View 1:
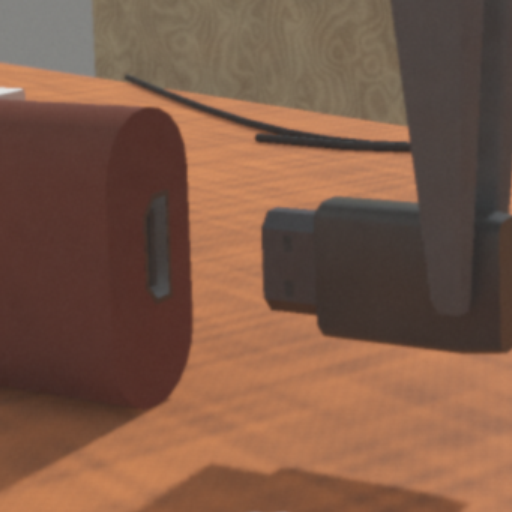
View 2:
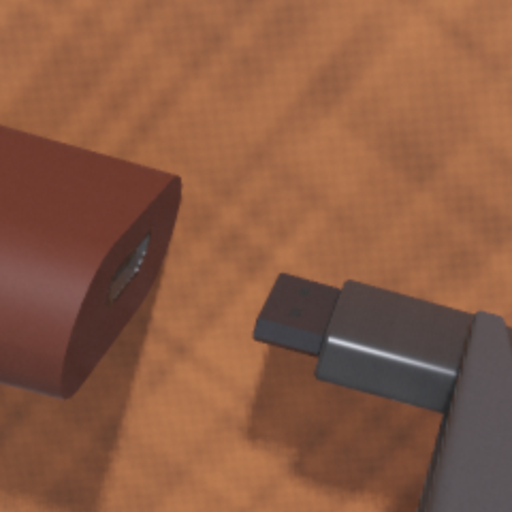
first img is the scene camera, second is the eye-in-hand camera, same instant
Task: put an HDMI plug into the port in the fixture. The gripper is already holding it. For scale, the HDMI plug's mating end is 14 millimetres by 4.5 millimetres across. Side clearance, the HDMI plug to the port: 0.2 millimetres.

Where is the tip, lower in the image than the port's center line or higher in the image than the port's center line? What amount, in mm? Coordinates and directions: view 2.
Lower, 0.1 mm

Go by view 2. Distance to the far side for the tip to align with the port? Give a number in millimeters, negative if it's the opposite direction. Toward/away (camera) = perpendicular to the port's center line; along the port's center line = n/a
0.0
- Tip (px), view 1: (269, 259)
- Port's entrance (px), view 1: (157, 248)
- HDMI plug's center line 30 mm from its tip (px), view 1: (471, 280)
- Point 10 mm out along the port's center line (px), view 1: (216, 254)
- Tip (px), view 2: (264, 308)
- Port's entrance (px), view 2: (128, 270)
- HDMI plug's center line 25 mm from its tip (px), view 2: (443, 357)
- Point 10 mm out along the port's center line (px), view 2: (202, 290)
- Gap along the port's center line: 18.6 mm
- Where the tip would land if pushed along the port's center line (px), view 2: (128, 270)
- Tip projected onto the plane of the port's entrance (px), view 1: (157, 248)

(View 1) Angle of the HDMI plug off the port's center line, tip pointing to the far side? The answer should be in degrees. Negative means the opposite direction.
0
